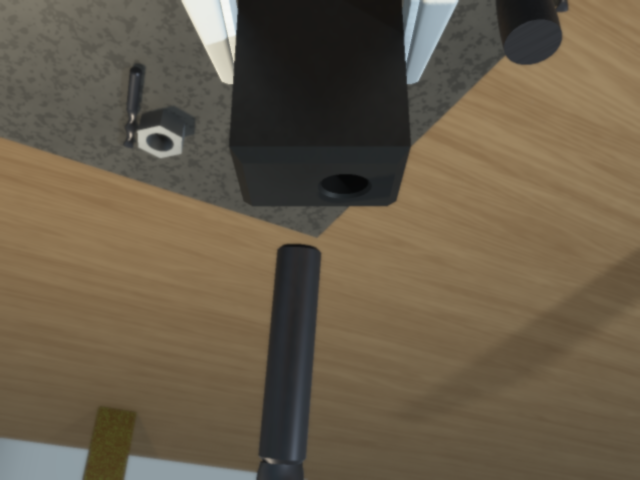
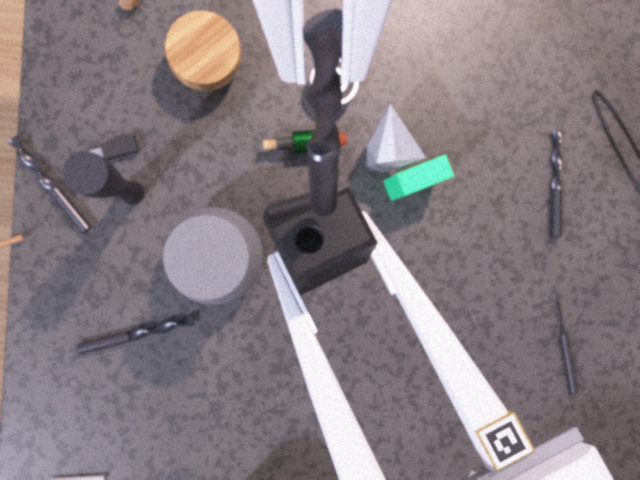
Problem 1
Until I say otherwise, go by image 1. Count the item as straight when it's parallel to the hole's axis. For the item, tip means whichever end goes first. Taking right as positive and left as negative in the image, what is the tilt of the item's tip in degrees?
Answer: 4°
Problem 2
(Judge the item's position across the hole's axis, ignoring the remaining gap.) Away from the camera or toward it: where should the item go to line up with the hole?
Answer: Toward it
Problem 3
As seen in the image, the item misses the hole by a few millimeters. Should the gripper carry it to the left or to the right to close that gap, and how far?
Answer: To the right, 10 mm
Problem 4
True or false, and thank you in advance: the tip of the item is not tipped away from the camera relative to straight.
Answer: True
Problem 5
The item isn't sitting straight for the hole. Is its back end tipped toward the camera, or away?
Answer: Away
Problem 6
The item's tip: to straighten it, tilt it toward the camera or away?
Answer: Away, by 9°.
